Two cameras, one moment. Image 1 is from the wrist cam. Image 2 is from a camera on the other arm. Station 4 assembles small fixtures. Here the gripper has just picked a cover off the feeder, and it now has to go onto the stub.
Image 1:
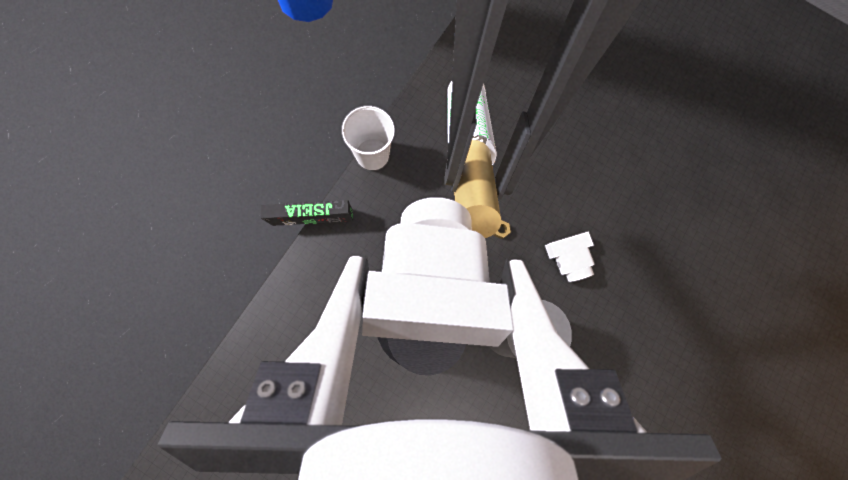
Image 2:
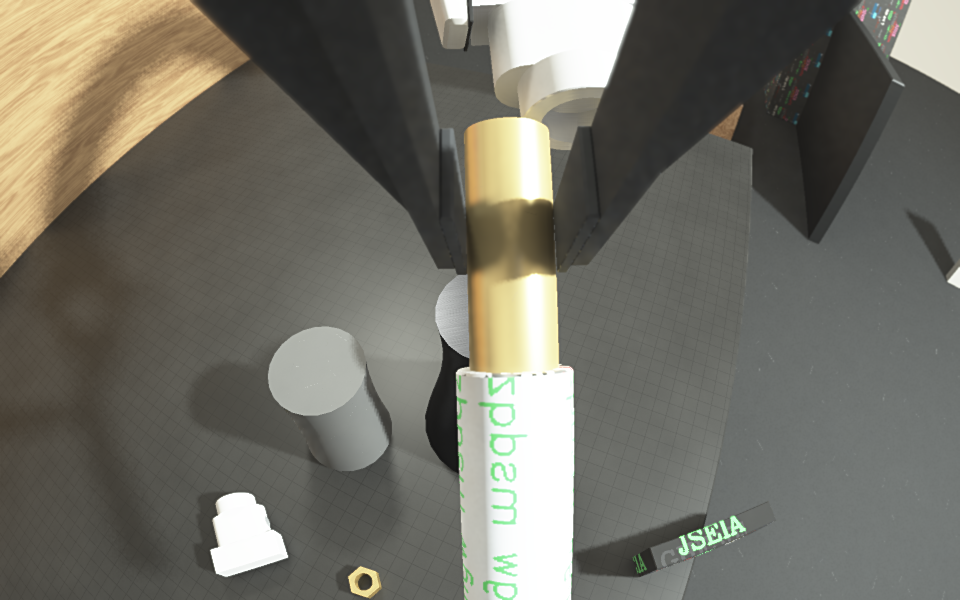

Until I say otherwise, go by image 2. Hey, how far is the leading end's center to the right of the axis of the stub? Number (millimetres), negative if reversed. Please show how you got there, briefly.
Leading end at [583, 121], stub at [506, 133]
Gap along the axis ≈ 3.1 mm
Pushed straight on, it lands at [584, 133]
Its miss has a component of 78.1 px right
Scale that way ≈ 4.18 px/mm
Offset = 78.1 / 4.18 = 18.7 mm
Final answer: 18.7
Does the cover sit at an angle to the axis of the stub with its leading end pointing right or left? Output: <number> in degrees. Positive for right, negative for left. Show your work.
Leading end at [583, 121]
30 mm back along its center line: [565, 30]
If it were straight, that would be at [572, 19]
The difference has a component of 7.7 px left
At about 3.75 px/mm, that's 7.7 / 3.75 = 2.1 mm
Its tail end leans asin(2.1 / 30) = 4° that way, so its leading end points right
Final answer: 4
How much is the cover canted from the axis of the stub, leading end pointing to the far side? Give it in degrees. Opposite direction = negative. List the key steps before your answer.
Leading end at [583, 121]
30 mm back along its center line: [565, 30]
If it were straight, that would be at [572, 19]
The difference has a component of 9.3 px to the far side
At about 1.96 px/mm, that's 9.3 / 1.96 = 4.7 mm
Its tail end leans asin(4.7 / 30) = 9° that way, so its leading end points to the near side
Final answer: -9
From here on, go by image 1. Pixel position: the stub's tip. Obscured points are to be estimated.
[478, 222]
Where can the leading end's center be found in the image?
[436, 221]
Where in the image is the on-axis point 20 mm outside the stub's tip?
[481, 255]
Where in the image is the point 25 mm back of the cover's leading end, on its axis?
[435, 270]
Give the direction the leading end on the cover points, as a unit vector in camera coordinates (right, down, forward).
[0.02, -0.81, 0.59]
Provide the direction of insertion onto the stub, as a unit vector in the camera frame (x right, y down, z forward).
[0.05, -0.70, 0.72]
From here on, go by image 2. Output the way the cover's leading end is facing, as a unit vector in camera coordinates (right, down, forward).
[0.07, 0.98, -0.21]
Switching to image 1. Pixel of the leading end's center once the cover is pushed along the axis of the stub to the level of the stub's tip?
[436, 216]
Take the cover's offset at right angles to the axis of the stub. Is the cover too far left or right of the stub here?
left
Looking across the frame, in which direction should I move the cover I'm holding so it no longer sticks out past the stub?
To the right.
